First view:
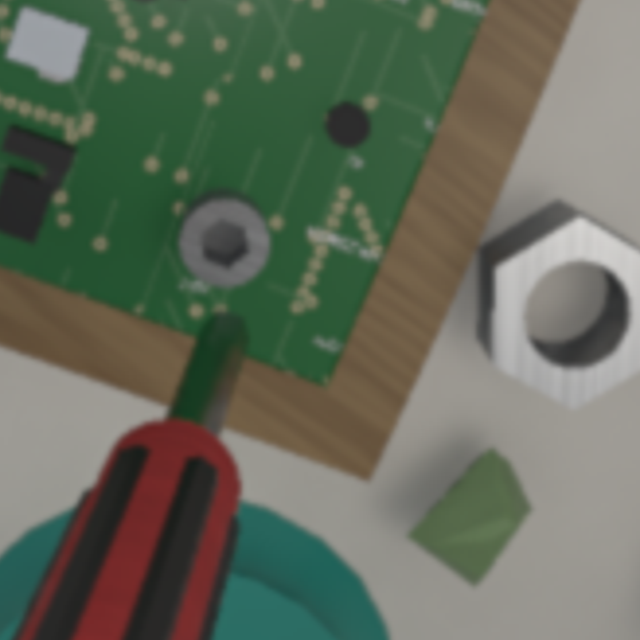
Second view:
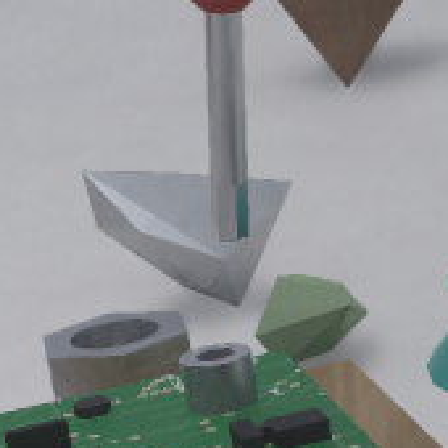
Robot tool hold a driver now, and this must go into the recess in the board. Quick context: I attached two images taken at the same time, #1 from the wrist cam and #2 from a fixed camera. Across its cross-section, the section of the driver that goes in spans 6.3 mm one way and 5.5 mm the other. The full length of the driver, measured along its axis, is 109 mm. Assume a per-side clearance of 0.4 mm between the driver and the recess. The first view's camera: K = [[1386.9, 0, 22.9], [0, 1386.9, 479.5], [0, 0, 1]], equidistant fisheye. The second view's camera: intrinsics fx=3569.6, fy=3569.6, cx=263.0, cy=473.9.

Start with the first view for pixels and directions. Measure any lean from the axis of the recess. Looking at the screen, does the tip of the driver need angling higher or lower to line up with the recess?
Lower
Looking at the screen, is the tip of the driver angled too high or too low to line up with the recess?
Too high
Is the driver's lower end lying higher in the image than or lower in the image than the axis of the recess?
lower
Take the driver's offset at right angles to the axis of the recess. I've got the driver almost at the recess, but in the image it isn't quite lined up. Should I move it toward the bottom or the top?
top
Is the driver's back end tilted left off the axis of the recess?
yes
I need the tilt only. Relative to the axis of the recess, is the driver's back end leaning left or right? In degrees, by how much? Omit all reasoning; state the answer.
left, 8°
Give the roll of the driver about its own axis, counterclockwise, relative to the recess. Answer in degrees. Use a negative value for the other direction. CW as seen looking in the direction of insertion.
6
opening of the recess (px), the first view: (224, 243)
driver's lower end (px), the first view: (226, 331)
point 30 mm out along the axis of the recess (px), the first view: (229, 303)
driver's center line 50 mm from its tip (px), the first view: (159, 517)
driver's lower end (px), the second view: (230, 236)
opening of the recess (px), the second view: (215, 354)
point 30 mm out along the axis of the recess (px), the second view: (186, 183)
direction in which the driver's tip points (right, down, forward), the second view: [0.03, 0.92, 0.40]
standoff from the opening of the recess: 19 mm
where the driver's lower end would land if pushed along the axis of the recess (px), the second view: (248, 343)
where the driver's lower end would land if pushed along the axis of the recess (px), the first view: (223, 291)
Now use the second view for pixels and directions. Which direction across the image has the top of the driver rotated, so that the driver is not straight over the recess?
Right
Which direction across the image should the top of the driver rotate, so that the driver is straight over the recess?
Left
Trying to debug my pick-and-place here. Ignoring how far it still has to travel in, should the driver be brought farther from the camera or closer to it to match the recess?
Closer
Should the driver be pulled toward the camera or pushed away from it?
pulled
